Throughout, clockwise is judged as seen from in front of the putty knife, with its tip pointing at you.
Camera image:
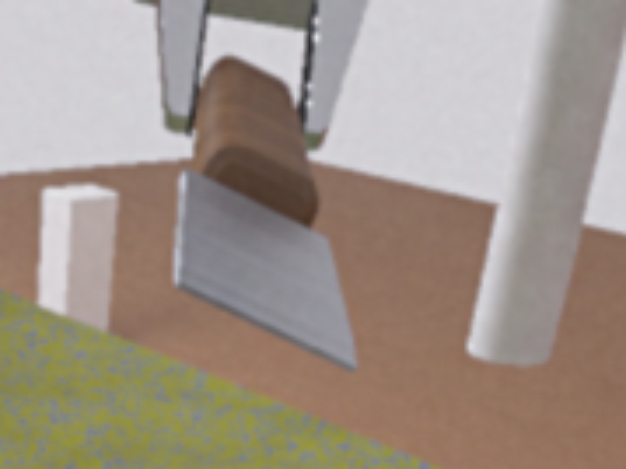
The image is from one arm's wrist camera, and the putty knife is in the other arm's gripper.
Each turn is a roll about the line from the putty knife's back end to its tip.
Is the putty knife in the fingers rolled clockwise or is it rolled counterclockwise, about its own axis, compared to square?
Clockwise
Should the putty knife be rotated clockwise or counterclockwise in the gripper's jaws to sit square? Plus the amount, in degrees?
18 degrees counterclockwise
